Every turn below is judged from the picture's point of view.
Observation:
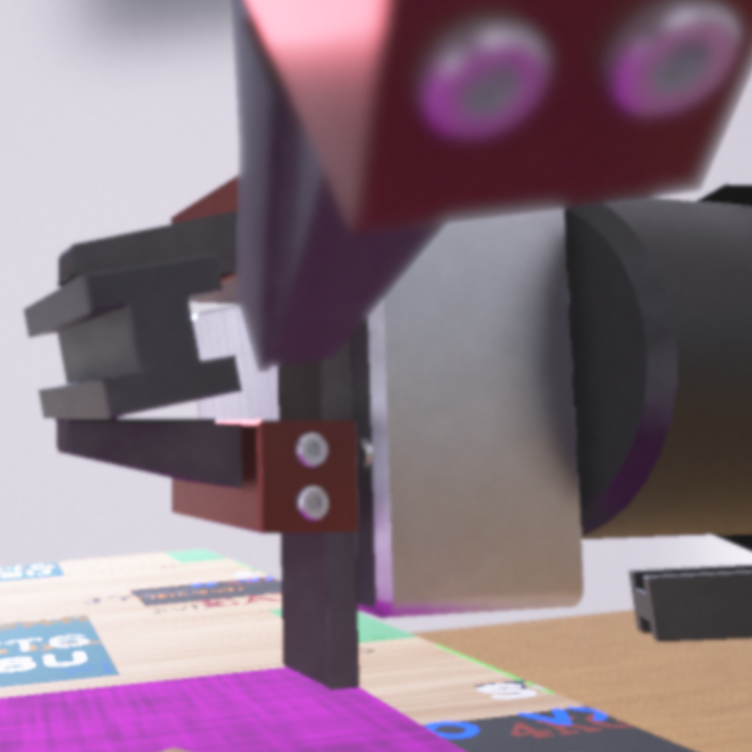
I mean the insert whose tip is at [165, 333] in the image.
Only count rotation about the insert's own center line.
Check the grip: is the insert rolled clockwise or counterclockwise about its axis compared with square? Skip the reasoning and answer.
Counterclockwise
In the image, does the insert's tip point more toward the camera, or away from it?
Toward
